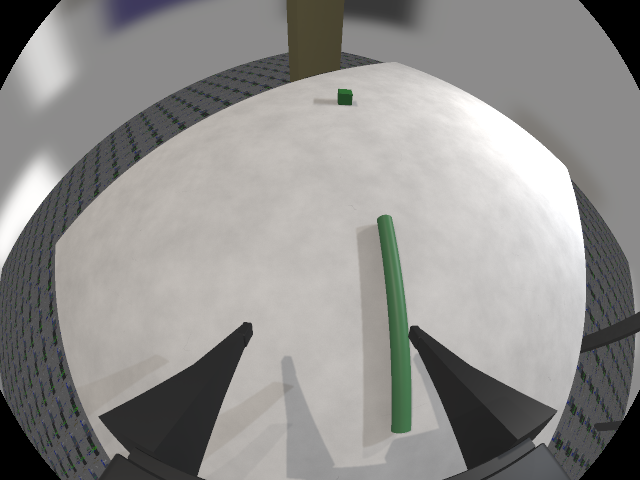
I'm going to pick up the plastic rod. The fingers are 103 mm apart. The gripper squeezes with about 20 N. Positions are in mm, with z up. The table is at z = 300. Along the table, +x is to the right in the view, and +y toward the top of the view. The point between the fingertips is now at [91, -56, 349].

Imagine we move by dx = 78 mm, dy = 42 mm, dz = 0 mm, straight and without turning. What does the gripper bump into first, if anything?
Nothing

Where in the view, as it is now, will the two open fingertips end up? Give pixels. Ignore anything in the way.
[368, 270] and [480, 269]

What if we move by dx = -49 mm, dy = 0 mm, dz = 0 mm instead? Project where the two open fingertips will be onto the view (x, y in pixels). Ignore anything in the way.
[188, 320] and [336, 336]
